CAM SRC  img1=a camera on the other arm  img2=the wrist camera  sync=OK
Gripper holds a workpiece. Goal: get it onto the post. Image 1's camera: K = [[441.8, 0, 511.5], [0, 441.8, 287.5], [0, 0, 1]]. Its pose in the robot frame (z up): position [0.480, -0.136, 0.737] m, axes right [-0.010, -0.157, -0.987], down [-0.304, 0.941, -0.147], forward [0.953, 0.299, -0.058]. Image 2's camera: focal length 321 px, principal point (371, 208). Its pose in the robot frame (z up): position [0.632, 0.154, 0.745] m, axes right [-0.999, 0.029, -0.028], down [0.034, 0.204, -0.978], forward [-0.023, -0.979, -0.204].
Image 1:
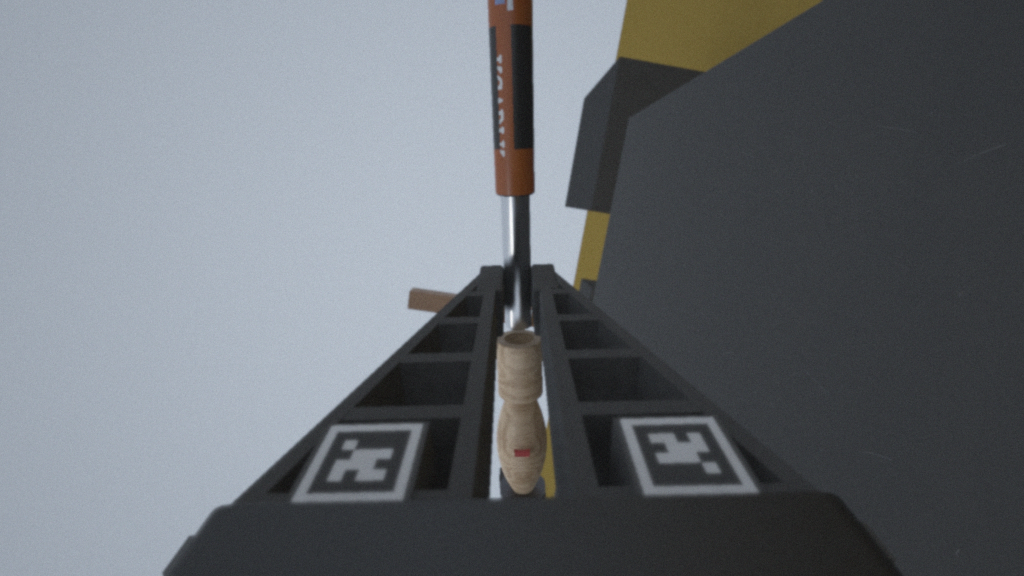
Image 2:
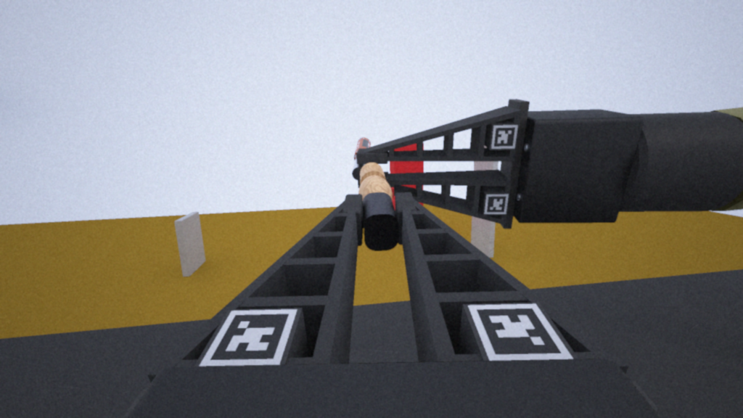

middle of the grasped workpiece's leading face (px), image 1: (519, 338)
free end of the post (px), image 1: (518, 324)
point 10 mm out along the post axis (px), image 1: (519, 348)
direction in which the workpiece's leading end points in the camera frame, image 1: [-0.03, -0.96, -0.29]
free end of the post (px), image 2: (359, 173)
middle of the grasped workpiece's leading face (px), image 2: (371, 173)
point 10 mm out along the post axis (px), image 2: (358, 178)
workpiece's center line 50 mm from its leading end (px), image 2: (375, 198)
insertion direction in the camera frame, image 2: [0.01, -0.38, 0.92]
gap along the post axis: 1.1 mm
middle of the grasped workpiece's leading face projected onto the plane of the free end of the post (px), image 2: (371, 173)
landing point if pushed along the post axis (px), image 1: (519, 335)

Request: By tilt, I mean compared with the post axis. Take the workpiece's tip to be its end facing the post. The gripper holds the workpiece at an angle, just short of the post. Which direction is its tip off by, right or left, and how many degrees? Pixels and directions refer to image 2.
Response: Left, 3 degrees

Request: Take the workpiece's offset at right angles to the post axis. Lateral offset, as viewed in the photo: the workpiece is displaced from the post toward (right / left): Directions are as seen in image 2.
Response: Right

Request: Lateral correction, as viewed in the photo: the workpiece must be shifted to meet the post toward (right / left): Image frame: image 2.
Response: Left

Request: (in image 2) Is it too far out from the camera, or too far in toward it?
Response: Too far in toward the camera, 1.2 mm.
